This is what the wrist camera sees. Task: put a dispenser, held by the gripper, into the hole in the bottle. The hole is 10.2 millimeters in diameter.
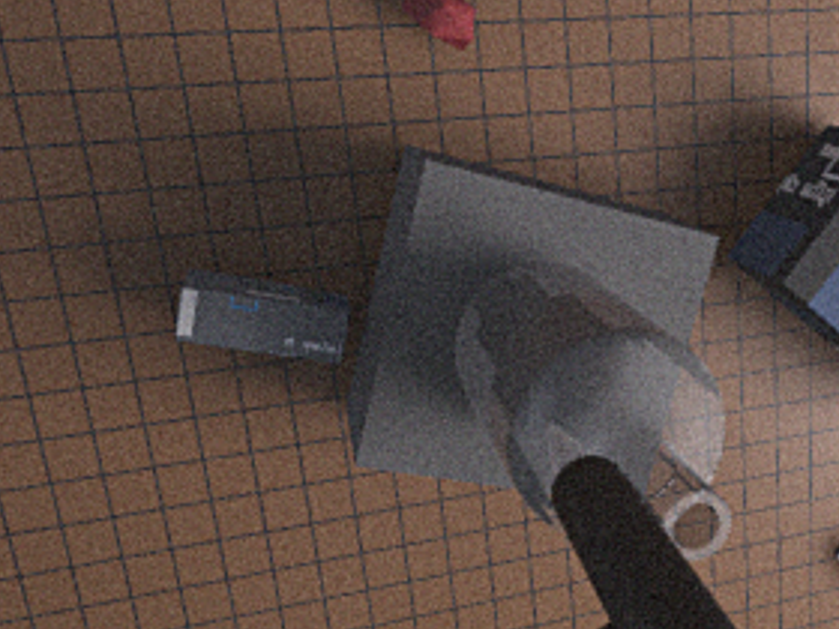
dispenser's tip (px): [550, 428]
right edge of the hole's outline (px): [720, 523]
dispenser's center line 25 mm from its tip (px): [577, 473]
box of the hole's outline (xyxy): [672, 503, 720, 550]
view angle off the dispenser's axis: 19 degrees
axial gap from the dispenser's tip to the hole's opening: 6.4 mm
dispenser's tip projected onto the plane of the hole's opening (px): [542, 416]

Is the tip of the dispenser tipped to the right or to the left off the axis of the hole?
right

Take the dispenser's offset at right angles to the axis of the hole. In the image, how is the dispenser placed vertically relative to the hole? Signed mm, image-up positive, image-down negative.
+27.1 mm

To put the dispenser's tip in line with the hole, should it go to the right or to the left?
right

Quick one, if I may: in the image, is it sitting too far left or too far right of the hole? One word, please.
left

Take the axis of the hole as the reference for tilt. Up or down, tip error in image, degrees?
Down 3°

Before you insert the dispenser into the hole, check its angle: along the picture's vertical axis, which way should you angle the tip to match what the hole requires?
Up
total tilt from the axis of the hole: 4 degrees
